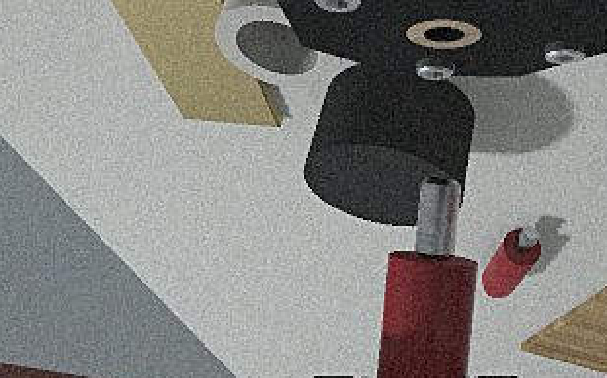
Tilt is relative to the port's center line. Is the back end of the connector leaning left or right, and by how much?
Left, 4.7°
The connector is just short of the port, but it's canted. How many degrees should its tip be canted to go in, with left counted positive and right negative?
+4.7°
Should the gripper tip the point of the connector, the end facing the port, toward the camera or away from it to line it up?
Away from it
